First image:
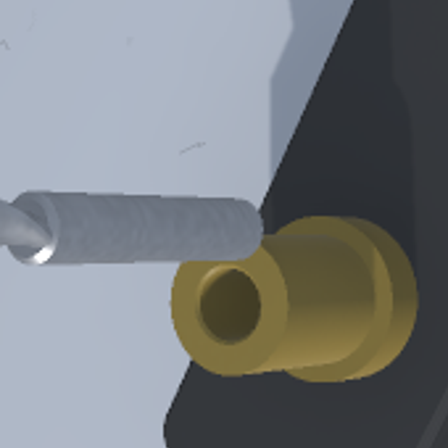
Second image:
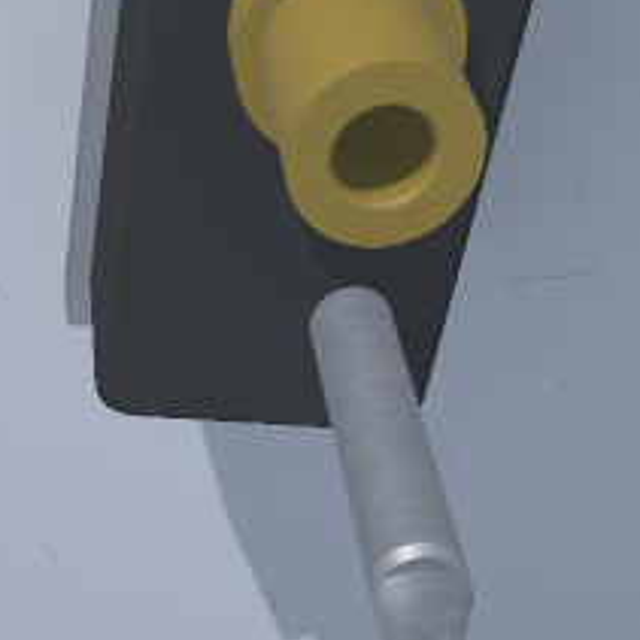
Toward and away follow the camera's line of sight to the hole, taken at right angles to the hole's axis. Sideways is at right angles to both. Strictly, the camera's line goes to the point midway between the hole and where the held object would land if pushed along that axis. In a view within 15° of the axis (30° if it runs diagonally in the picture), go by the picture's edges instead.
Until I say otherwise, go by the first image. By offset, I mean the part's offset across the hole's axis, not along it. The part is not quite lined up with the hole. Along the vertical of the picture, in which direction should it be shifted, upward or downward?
Downward
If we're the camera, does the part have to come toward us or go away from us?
away from us
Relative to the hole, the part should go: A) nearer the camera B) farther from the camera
B
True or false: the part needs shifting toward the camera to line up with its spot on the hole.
False
